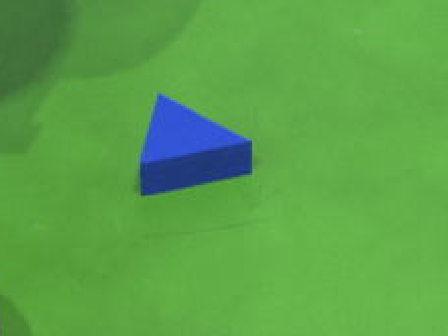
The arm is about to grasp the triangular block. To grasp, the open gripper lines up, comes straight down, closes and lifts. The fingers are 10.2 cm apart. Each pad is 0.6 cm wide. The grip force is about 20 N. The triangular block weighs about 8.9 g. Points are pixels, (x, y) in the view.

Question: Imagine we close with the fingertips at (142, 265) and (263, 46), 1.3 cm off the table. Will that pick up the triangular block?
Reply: Yes.
